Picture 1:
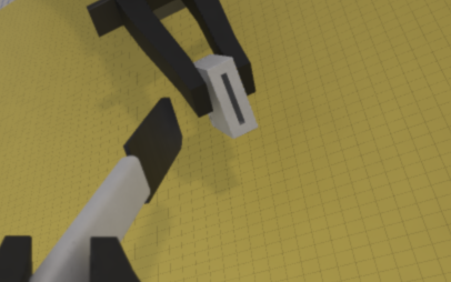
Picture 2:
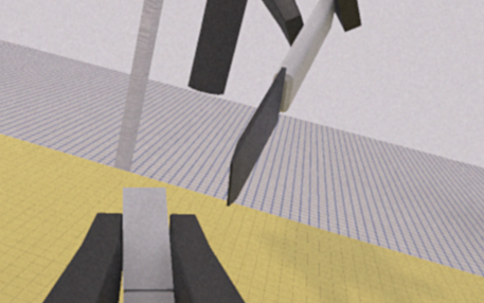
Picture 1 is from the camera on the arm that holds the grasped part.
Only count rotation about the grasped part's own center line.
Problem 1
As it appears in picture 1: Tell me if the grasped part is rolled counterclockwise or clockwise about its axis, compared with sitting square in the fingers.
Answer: counterclockwise
